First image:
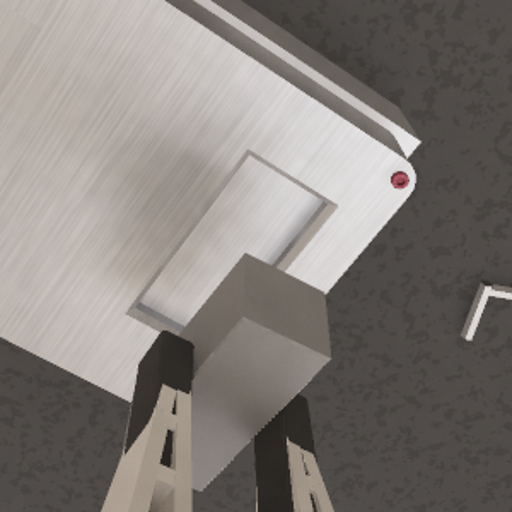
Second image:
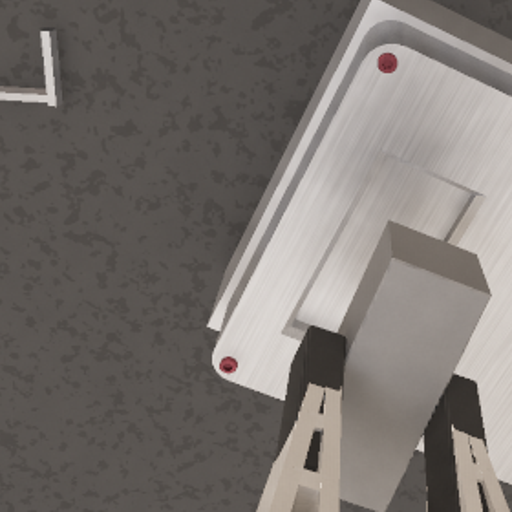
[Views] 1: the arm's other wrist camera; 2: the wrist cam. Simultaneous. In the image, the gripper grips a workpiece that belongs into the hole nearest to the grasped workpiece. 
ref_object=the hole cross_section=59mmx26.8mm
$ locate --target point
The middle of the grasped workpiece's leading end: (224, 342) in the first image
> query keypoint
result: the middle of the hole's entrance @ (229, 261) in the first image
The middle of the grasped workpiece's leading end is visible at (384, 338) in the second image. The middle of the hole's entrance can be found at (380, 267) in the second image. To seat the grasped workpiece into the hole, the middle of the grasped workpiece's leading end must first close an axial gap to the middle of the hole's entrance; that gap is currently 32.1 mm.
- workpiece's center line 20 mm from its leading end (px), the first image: (220, 412)
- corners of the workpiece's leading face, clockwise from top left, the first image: (246, 253), (321, 291), (206, 417), (136, 388)
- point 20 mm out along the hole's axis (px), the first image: (229, 303)
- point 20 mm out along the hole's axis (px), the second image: (380, 314)
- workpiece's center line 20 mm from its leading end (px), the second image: (388, 390)
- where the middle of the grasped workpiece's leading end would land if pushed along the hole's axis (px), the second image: (384, 259)
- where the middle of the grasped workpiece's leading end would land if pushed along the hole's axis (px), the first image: (224, 268)
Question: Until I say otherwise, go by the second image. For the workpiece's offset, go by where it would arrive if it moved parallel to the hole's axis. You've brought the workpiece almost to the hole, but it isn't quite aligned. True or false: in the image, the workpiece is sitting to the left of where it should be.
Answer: False
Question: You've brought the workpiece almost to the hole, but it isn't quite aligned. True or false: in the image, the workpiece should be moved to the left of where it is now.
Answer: True
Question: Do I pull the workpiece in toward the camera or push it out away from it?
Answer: Push it out away from the camera, 3 mm.
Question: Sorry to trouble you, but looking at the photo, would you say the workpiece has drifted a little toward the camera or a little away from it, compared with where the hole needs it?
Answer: toward
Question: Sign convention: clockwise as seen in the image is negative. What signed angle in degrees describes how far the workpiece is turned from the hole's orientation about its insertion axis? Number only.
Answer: 2.8
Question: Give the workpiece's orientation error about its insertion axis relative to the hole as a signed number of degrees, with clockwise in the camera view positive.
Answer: -2.8°
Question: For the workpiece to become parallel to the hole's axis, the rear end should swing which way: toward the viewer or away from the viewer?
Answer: away
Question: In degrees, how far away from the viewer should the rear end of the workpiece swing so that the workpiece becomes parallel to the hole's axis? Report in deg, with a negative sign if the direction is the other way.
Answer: 8.9
